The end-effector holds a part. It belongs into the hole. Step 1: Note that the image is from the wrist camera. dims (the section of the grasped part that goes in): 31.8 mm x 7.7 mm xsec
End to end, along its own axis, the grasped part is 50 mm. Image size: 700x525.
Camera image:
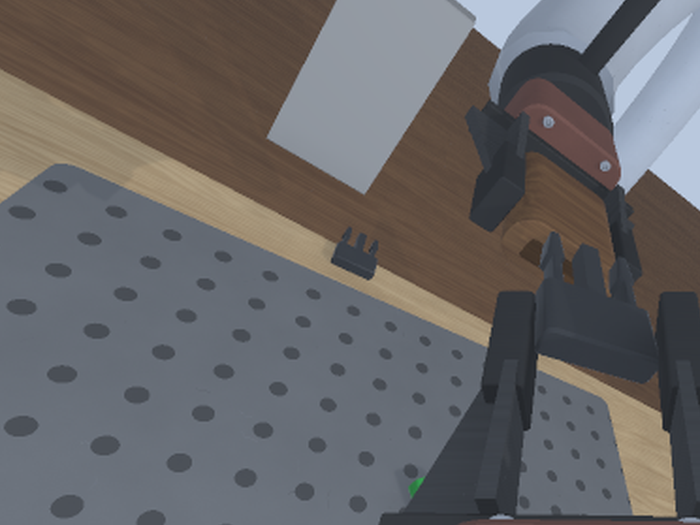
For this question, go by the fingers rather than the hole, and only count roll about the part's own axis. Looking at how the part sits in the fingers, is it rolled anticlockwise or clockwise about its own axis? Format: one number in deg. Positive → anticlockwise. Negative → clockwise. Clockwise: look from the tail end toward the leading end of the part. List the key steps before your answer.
Across its leading end, its midline runs from [546, 239] to [620, 267]
Square in the fingers, that would run from [542, 256] to [626, 251]
So it's rolled about 28° clockwise
Answer: -28

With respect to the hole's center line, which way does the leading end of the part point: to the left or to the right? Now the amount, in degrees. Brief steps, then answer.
Leading end at [584, 253]
30 mm back along its center line: [593, 311]
If it were straight, that would be at [591, 311]
The difference has a component of 1.7 px to the right
At about 3.34 px/mm, that's 1.7 / 3.34 = 0.5 mm
Its tail end leans asin(0.5 / 30) = 1° that way, so its leading end points to the left
Answer: left, 1 deg

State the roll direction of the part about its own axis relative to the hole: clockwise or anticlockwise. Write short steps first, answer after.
Across its leading end, its midline runs from [546, 239] to [620, 267]
Matched to the hole, that would run from [551, 232] to [615, 273]
So it's rolled about 13° anticlockwise
Answer: anticlockwise

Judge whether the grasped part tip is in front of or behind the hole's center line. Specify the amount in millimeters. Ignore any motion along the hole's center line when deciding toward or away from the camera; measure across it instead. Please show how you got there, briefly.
Leading end at [584, 253], hole at [562, 269]
Gap along the axis ≈ 5.7 mm
Pushed straight in, it lands at [583, 244]
Its miss has a component of 23.2 px toward the viewer
Scale that way ≈ 2.3 px/mm
Offset = 23.2 / 2.3 = 10.1 mm
Answer: in front, 10.1 mm

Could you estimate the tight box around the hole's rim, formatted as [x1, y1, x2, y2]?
[517, 237, 604, 298]
